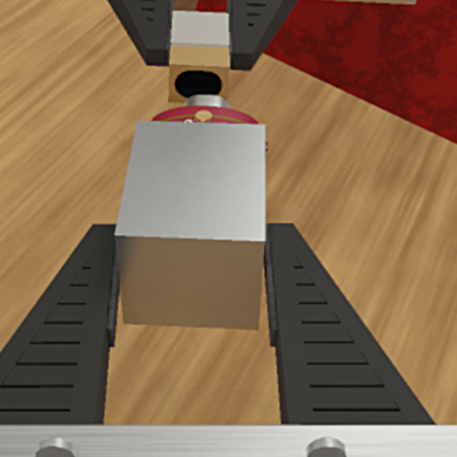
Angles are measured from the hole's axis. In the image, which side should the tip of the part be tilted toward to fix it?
Left
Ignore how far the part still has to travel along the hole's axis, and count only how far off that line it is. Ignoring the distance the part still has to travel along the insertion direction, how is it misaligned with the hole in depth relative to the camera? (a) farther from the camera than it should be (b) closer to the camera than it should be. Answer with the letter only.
a
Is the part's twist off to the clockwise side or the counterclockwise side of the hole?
counterclockwise
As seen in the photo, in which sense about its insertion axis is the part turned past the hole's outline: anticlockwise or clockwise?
anticlockwise
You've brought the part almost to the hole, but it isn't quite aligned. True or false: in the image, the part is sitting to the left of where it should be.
False
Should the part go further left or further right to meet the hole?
left
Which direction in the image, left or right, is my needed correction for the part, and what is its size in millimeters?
Left, 1.8 mm
